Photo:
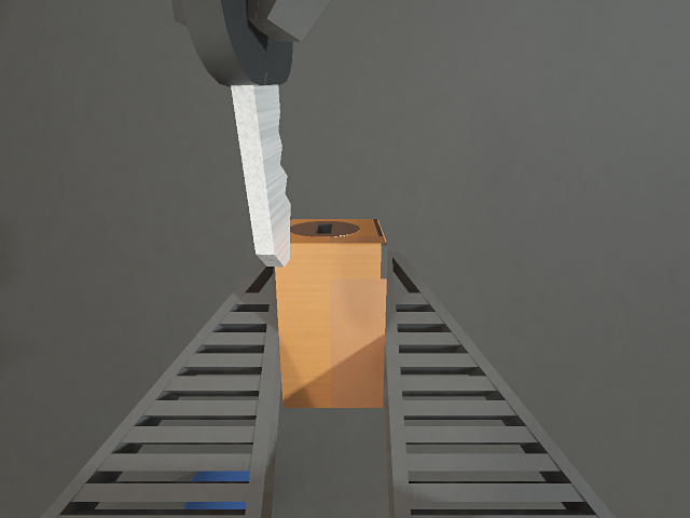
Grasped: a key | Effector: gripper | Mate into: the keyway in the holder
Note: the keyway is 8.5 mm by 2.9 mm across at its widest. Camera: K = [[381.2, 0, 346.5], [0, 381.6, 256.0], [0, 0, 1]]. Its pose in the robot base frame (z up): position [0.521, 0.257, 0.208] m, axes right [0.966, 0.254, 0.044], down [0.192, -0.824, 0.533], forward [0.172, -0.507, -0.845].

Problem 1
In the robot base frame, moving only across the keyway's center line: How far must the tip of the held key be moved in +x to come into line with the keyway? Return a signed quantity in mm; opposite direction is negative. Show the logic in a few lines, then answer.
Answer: Move right ≈ 7.3 mm, along [0.97, 0.23, -0.06]
Move away from the camera ≈ 24.0 mm, along [0.00, -0.27, -0.96]
x: 7.3 × 0.97 + 24.0 × 0.0 = 7.1 mm
Answer: 7.1

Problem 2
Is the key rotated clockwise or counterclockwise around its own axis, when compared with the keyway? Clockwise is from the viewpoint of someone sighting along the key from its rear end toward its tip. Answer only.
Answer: clockwise

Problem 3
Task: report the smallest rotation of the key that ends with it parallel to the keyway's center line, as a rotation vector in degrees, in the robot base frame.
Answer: [-7, -2, -2]

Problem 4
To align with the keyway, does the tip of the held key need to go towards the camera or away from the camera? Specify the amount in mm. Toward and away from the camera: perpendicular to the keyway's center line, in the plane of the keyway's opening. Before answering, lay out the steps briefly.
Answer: Tip at (278, 262), keyway at (324, 228)
Gap along the axis ≈ 1.0 mm
Pushed straight in, it lands at (279, 270)
Its miss has a component of 38.7 px towards the camera
Scale that way ≈ 1.61 px/mm
Offset = 38.7 / 1.61 = 24.0 mm
Answer: away, 24.0 mm

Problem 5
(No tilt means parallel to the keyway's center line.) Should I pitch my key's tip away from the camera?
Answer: No.

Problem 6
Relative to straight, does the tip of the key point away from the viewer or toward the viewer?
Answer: away

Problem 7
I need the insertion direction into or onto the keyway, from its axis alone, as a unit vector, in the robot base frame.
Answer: [0.23, -0.94, 0.26]

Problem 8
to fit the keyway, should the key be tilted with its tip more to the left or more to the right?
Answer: left

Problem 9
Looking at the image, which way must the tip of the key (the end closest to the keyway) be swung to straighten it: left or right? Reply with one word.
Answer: left

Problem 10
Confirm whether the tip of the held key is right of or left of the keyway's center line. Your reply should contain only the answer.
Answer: left

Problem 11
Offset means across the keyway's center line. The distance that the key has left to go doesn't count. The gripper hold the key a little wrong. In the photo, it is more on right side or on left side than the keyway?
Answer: Left side
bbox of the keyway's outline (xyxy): [314, 223, 332, 233]
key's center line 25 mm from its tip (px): (252, 47)
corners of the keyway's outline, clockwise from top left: (318, 223), (332, 223), (330, 233), (314, 233)
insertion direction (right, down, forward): [0.00, 0.96, 0.29]
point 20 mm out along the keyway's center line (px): (322, 119)
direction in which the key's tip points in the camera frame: [0.04, 0.91, 0.42]
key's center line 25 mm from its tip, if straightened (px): (266, 52)
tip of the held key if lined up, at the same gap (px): (324, 223)
